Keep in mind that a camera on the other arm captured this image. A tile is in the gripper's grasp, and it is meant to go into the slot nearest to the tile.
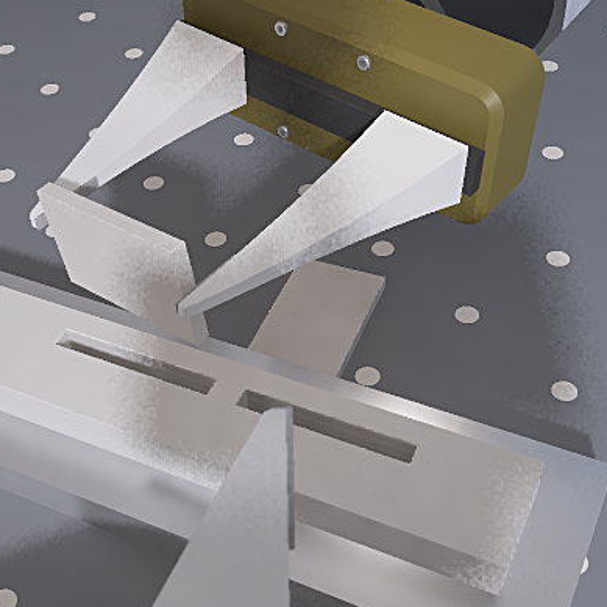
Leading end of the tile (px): (137, 307)
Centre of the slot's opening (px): (134, 360)
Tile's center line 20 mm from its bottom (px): (121, 257)
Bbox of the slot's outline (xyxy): [55, 329, 216, 394]
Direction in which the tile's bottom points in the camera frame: [0.14, 0.66, 0.74]
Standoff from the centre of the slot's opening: 25 mm
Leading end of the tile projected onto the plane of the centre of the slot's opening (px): (149, 361)

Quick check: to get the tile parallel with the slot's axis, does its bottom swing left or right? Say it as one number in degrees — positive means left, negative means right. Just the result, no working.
4

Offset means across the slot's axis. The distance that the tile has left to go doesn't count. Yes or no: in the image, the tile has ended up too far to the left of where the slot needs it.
No

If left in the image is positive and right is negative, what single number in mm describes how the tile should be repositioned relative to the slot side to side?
+5 mm

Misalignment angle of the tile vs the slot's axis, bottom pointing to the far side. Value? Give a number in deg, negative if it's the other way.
-4

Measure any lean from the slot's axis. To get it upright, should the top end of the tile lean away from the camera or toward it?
toward

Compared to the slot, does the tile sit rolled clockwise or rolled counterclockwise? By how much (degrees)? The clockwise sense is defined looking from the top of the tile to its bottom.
14 degrees clockwise

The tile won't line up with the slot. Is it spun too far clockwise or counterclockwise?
It's spun 14° too far clockwise.
